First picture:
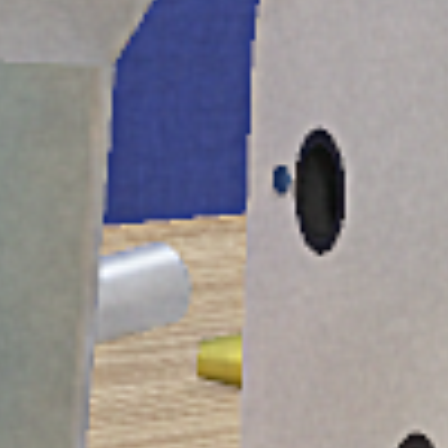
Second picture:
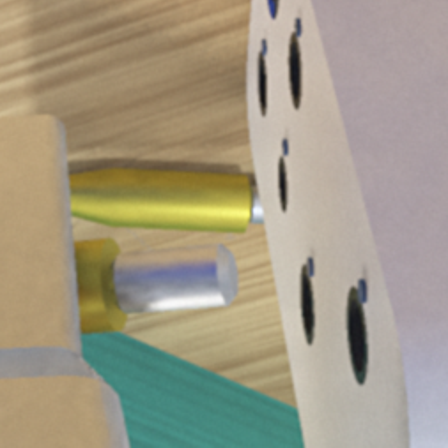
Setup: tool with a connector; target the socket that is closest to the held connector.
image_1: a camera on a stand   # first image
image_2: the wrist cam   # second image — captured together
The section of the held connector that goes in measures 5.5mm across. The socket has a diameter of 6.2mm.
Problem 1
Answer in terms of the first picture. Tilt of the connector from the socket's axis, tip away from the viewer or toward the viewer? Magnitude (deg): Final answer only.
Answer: away, 15 degrees

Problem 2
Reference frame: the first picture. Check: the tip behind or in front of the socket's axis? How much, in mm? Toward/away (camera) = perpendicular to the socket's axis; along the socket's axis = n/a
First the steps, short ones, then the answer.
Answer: The first picture: tip at (173, 280), socket at (320, 191)
The second picture: tip at (233, 273), socket at (357, 335)
Let g be the gap along the axis, d the offset away from the first picture's camera, and s the offset downward in the first picture
s ≈ 5.7 mm
In the first picture it looks 9.9 mm out along the axis: 0.91 g + 0.41 d - 0.01 s = 9.9
In the second picture it looks -5.6 mm across the axis (down is positive): -0.72 d - 0.7 s = -5.6
Solving: g = 9.9 mm, d = 2.2 mm
Final answer: behind, 2.2 mm
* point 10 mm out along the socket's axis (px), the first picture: (182, 192)
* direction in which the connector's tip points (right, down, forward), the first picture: [0.74, -0.34, 0.58]
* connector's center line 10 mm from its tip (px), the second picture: (125, 283)
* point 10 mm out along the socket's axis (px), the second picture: (239, 338)
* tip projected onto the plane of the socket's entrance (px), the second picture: (346, 270)
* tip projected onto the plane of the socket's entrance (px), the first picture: (307, 277)
